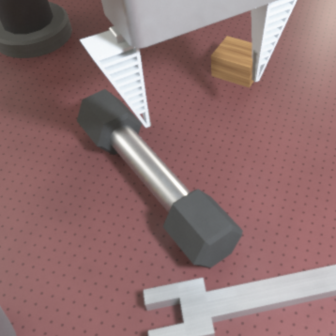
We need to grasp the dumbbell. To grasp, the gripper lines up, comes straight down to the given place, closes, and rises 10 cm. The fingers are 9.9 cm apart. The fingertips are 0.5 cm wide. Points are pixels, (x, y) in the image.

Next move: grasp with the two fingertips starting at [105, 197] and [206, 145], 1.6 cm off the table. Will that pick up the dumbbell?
Yes.
